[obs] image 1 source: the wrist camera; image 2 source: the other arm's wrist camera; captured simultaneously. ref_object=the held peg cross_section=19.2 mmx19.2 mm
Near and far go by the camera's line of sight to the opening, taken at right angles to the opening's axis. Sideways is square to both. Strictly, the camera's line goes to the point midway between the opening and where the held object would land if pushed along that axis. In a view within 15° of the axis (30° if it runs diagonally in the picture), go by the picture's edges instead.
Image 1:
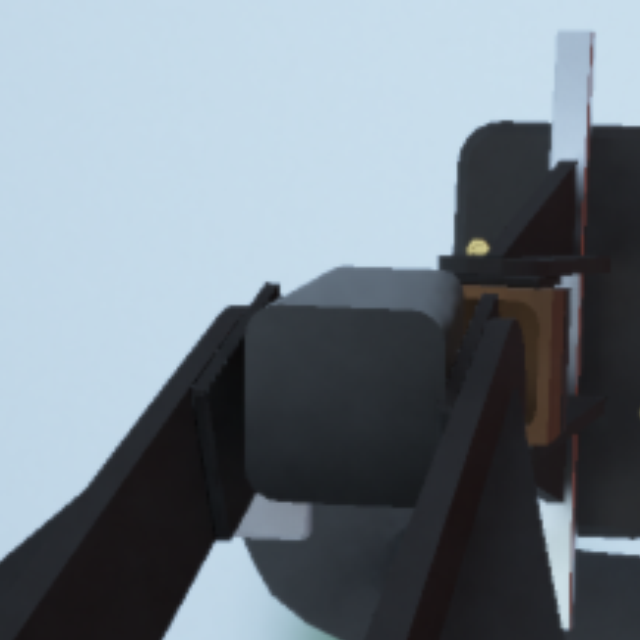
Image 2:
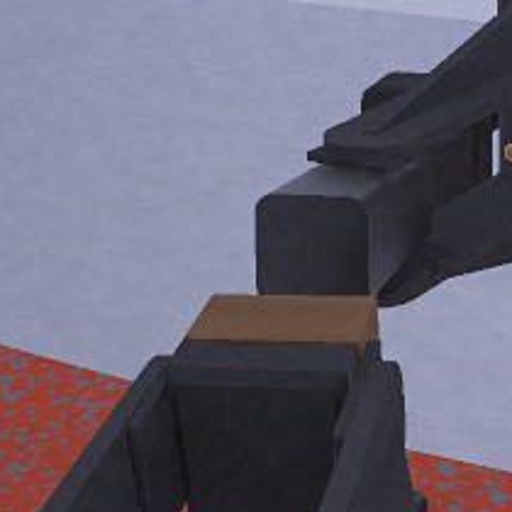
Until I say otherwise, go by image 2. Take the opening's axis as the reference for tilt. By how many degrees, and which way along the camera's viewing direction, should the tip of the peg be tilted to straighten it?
7° away from the camera

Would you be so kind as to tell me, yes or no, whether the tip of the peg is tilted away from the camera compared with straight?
No

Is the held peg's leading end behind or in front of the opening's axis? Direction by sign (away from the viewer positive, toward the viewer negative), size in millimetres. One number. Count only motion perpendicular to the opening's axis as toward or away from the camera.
-2.3

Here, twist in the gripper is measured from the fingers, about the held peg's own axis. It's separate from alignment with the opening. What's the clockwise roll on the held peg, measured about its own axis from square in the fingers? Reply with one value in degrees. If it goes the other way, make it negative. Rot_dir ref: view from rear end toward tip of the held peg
0

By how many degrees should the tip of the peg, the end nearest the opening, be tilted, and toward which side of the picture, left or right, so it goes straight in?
7° to the right

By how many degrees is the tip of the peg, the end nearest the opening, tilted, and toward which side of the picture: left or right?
7° to the left

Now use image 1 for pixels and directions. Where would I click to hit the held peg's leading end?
(390, 340)

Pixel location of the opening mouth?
(472, 363)

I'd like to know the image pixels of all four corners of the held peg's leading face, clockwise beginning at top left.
(319, 264), (464, 270), (462, 415), (317, 409)

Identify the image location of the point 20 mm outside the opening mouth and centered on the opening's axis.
(445, 372)

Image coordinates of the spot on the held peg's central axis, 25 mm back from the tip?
(373, 364)

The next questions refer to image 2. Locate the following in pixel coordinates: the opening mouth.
(301, 370)

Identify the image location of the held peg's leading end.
(311, 253)

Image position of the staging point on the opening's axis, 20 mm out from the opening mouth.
(328, 311)

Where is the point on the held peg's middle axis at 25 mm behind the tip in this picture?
(348, 223)

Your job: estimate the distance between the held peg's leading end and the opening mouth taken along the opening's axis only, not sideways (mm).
31.2

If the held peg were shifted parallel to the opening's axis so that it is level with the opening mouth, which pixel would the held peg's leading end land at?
(265, 336)

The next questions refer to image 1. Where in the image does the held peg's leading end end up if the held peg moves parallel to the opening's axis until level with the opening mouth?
(439, 330)
